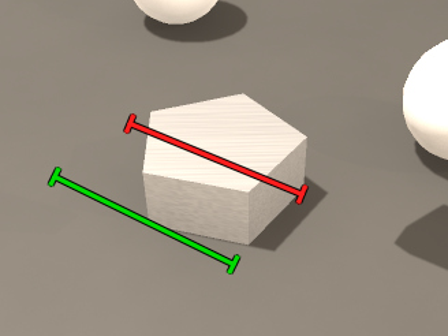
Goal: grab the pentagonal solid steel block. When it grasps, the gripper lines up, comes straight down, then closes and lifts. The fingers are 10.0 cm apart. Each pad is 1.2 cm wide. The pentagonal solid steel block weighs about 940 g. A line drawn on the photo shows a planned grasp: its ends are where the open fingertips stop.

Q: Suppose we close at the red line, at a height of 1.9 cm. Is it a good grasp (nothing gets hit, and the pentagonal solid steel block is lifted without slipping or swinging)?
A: Yes.
